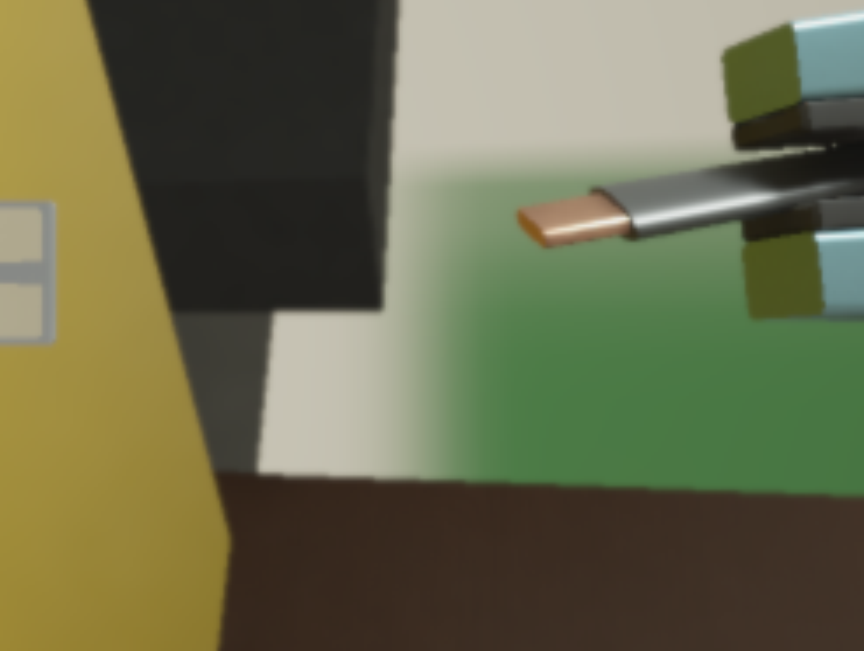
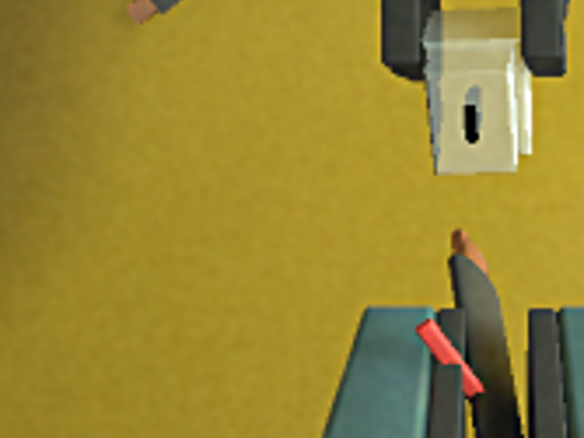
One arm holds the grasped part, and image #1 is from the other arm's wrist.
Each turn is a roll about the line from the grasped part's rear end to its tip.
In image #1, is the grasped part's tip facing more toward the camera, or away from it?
toward
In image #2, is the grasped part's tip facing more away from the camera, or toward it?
away
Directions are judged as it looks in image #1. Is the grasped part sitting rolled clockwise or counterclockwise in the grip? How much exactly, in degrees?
clockwise, 31 degrees
